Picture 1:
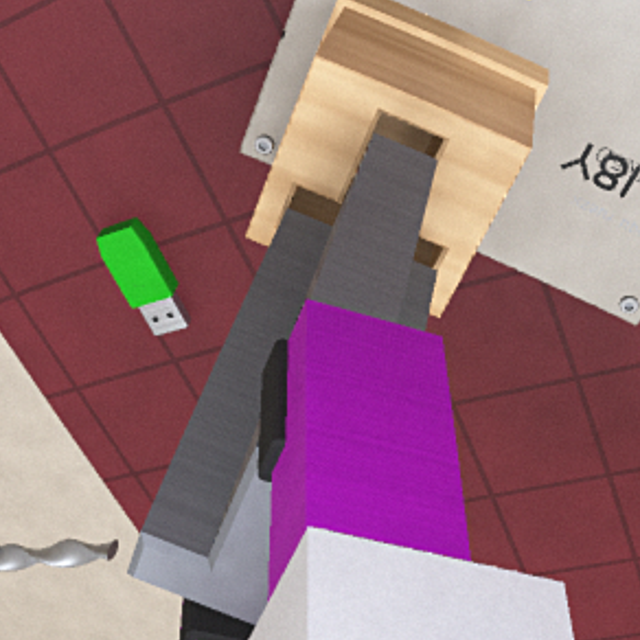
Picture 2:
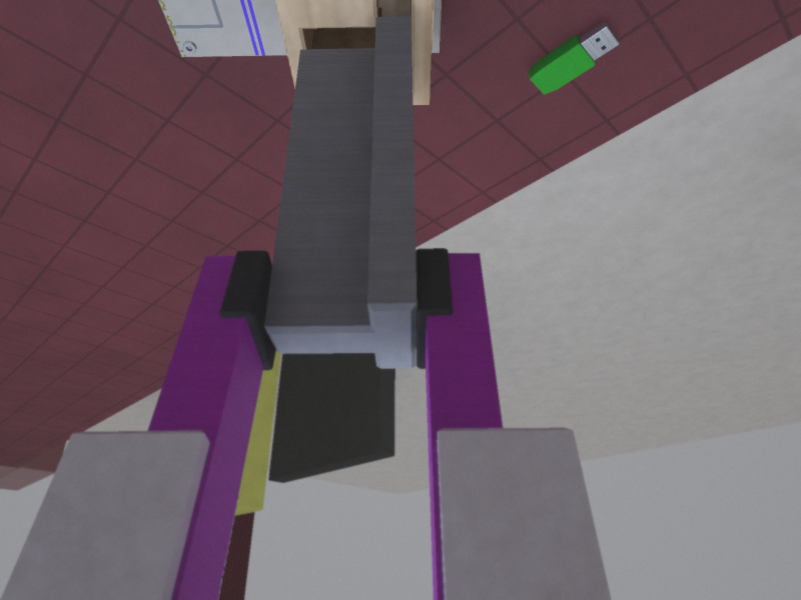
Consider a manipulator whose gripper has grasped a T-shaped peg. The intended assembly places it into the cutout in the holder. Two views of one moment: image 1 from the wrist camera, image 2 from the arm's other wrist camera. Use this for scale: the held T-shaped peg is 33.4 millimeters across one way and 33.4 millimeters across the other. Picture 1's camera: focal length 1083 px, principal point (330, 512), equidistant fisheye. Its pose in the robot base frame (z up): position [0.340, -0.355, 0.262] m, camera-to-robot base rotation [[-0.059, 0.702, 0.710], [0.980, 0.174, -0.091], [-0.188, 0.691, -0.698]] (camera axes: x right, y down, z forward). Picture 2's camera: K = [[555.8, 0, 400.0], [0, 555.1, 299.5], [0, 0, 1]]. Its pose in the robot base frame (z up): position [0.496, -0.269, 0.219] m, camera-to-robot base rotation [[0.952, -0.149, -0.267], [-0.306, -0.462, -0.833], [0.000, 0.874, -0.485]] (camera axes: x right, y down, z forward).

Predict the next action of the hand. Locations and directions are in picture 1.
It's lined up and straight, so guide it straight in.
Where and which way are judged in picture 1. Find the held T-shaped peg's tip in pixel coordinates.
(375, 210)
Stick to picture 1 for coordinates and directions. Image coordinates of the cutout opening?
(381, 193)
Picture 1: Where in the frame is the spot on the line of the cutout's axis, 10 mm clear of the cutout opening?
(373, 216)
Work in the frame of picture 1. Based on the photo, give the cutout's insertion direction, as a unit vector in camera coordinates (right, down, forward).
[0.19, -0.69, 0.70]
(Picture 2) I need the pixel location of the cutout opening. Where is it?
(358, 49)
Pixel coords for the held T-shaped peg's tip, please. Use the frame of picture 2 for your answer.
(357, 64)
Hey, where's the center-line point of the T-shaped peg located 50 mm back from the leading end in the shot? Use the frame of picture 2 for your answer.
(351, 189)
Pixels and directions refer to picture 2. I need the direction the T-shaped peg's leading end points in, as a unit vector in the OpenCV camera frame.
[0.00, -0.87, 0.49]
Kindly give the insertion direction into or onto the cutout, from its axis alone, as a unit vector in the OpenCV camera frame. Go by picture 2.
[0.00, -0.87, 0.49]
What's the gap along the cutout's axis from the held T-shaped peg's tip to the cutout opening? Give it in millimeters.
7 mm
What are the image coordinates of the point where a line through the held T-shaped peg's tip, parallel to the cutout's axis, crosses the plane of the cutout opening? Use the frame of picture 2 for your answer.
(358, 49)
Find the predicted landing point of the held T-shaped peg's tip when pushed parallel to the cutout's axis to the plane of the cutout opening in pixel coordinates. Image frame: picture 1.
(381, 194)
